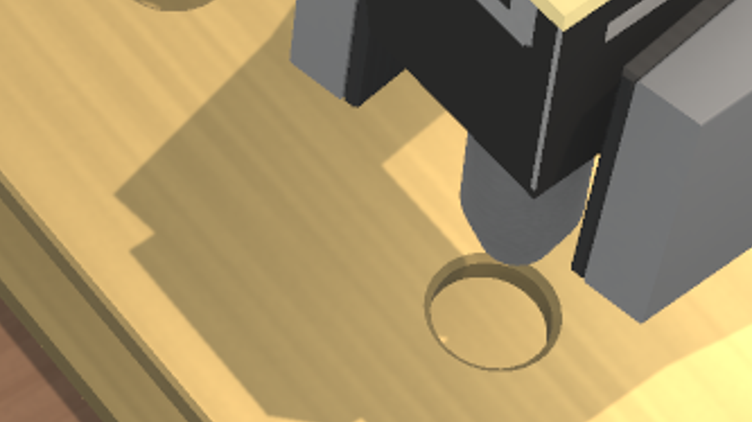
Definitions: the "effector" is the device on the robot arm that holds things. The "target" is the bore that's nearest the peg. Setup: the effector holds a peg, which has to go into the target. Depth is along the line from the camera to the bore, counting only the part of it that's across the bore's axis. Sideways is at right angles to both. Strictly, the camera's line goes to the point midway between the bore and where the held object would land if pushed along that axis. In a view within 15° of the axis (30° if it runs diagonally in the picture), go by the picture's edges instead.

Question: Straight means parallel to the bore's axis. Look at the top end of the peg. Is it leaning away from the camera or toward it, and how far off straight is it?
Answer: Toward the camera, 4 degrees

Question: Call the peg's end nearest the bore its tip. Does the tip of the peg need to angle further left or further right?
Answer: Further left

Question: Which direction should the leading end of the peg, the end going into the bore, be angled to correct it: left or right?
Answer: left

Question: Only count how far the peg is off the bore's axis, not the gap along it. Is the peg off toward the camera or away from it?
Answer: toward
